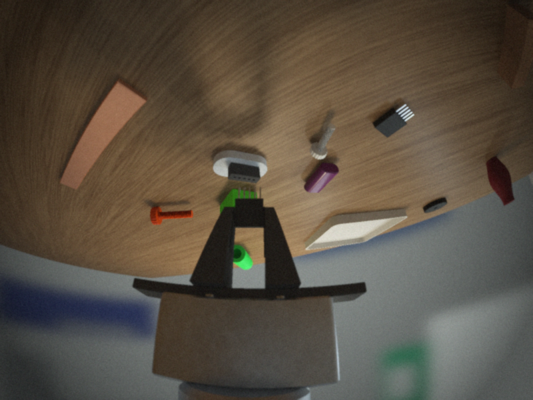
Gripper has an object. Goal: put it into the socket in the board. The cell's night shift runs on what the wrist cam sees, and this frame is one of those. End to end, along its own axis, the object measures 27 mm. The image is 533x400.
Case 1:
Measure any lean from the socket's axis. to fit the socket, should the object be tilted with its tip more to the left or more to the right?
left

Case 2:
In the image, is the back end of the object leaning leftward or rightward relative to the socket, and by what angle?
Leftward, 5°

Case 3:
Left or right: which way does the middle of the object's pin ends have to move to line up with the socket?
left

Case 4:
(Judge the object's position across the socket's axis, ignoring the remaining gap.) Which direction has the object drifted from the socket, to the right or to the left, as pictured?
It has drifted to the right.

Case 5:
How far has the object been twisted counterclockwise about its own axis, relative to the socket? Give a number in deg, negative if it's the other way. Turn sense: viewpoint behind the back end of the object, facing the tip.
25

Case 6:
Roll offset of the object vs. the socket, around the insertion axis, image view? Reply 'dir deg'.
ccw 25

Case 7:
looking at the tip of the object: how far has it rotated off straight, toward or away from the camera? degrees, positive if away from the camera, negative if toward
-7°

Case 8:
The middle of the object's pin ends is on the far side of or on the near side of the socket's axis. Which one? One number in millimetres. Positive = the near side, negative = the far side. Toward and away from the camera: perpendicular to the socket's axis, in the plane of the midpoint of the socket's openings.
1.1
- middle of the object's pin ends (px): (249, 187)
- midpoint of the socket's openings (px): (244, 178)
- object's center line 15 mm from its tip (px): (249, 209)
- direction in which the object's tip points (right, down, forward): [0.00, -0.95, 0.30]
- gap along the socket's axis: 7.7 mm
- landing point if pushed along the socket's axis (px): (249, 177)
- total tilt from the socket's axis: 9°
